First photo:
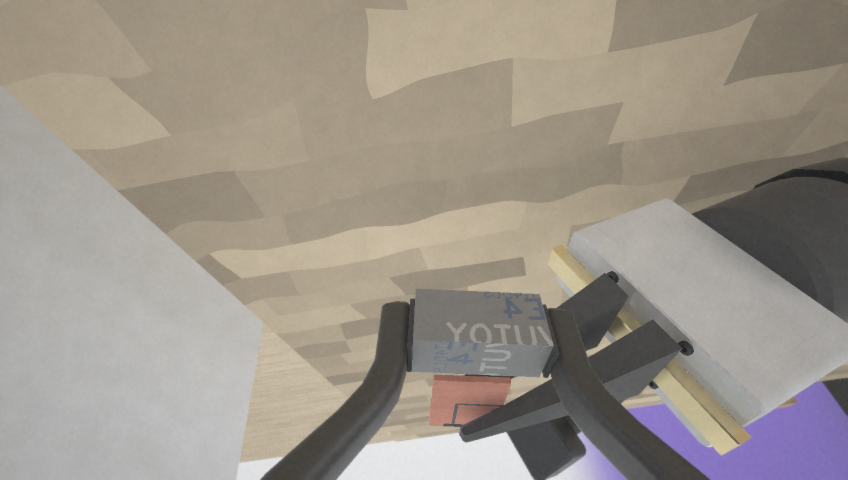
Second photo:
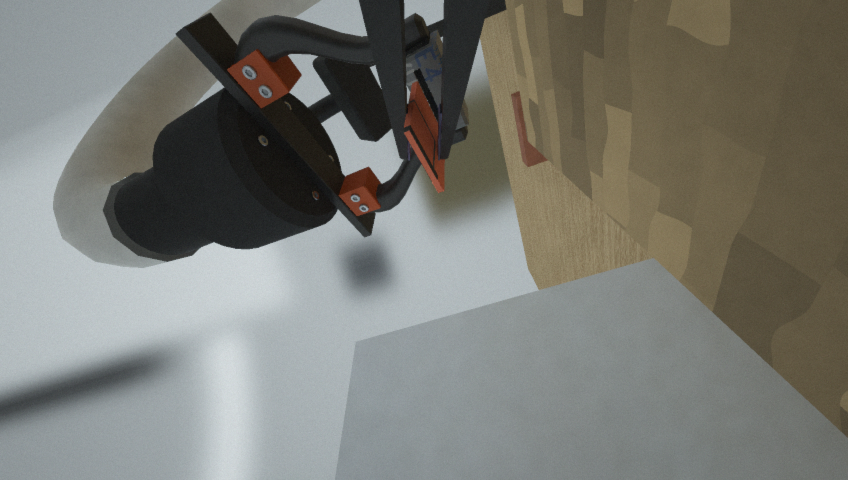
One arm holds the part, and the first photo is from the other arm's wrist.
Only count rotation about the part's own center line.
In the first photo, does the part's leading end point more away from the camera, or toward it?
Toward

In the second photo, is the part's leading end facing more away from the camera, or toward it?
Away

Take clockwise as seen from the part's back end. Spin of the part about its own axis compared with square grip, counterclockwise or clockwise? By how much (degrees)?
Counterclockwise, 26°

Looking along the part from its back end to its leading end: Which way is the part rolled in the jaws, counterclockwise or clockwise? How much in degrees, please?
Counterclockwise, 26°
